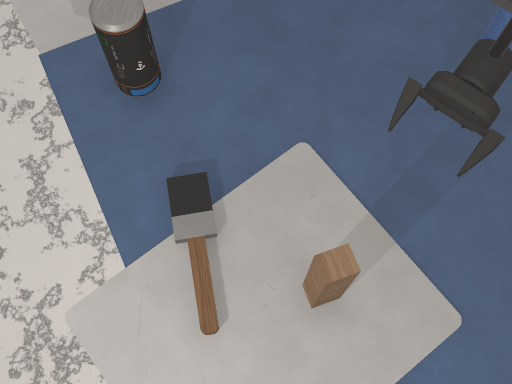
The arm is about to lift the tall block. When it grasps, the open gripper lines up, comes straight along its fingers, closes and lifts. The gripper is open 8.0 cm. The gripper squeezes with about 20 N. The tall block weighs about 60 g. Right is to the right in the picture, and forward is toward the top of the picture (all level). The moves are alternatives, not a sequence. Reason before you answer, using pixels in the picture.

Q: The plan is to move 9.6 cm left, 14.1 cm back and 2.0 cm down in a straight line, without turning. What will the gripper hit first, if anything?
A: Path of the gripper's tip: [424, 151] to [333, 293]
Height above the table: 5.8 cm to 3.8 cm
Nothing is in the way.
Answer: Nothing

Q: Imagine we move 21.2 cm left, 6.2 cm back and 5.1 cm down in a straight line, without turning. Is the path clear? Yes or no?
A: Path of the gripper's tip: [424, 151] to [216, 224]
Height above the table: 5.8 cm to 0.7 cm
After 15.2 cm, the body of the gripper hits the table at [332, 145].
Answer: No

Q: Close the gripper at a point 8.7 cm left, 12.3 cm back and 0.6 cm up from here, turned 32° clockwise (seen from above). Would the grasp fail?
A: Open fingertips: [329, 230] and [363, 309]
Their height above the table: 6.4 cm
Way in: clear.
Between the pads: nothing. They close 0.3 cm short of it.
Answer: Yes

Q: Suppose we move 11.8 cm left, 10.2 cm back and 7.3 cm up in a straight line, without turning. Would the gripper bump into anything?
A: Path of the gripper's tip: [424, 151] to [320, 226]
Height above the table: 5.8 cm to 13.1 cm
Nothing is in the way.
Answer: No

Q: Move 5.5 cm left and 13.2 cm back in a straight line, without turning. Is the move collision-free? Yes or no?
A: Path of the gripper's tip: [424, 151] to [379, 279]
Height above the table: 5.8 cm to 5.8 cm
Nothing is in the way.
Answer: Yes
